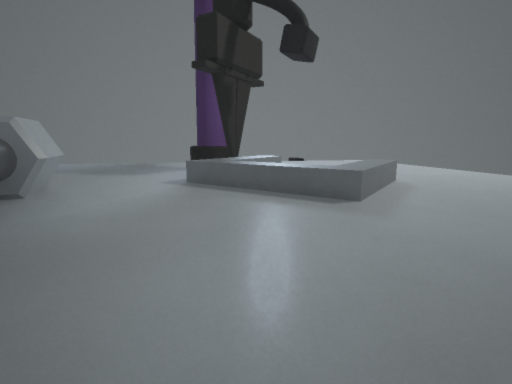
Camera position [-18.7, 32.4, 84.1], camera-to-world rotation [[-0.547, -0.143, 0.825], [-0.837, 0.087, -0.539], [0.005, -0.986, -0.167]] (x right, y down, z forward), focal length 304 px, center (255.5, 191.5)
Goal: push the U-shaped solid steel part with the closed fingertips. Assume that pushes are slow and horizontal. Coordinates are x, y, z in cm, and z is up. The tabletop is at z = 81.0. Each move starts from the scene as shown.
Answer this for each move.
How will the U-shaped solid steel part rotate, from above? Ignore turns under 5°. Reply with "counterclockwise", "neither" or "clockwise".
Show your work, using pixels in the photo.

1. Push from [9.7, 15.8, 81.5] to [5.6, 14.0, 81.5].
Center of mass: [288, 172]
Path: [241, 164] to [277, 166]
Looking along the push, its line passes 6.4 cm left of the center of mass.
Pushing on the left turns it clockwise.
Answer: clockwise

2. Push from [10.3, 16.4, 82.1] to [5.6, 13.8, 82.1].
Center of mass: [288, 172]
Path: [233, 159] to [279, 161]
Looking along the push, its line passes 7.0 cm left of the center of mass.
Pushing on the left turns it clockwise.
Answer: clockwise

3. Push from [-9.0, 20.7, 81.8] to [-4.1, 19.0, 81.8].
Center of mass: [288, 172]
Path: [350, 190] to [306, 177]
Looking along the push, its line passes 0.2 cm right of the center of mass.
The fingertip meets that side 47° from head-on, so it slides along it, and the force ends up right of the center of mass.
That turns it counterclockwise.
Answer: counterclockwise
